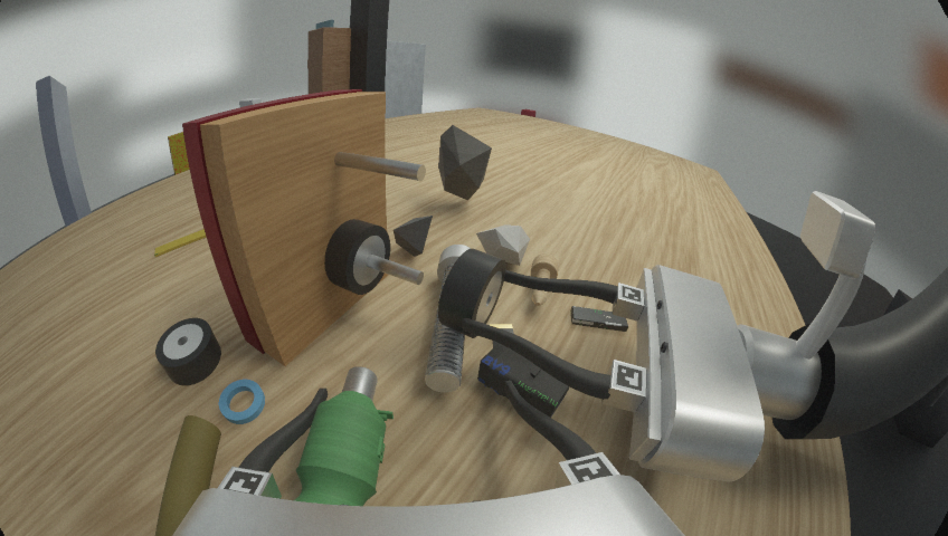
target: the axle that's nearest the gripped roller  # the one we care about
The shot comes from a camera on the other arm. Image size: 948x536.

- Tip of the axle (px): (420, 278)
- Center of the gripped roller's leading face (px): (458, 286)
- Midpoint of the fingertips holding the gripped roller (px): (481, 295)
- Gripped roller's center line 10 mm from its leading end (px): (474, 293)
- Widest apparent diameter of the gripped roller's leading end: 82 px
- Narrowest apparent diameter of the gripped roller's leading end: 26 px
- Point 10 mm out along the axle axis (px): (435, 283)
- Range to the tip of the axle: 19.6 cm
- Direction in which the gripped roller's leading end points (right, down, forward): [-0.89, -0.34, 0.31]
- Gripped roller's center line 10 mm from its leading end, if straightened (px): (474, 292)
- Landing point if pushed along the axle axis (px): (420, 274)
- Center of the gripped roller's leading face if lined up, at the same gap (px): (457, 291)
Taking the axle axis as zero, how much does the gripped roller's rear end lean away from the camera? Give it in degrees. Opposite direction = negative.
0
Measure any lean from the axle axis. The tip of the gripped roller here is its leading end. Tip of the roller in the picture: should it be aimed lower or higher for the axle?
lower
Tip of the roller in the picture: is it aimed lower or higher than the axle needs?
higher
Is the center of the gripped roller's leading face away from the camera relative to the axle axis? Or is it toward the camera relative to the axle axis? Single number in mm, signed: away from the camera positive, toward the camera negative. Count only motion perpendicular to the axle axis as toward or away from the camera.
-1.7
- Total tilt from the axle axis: 3°
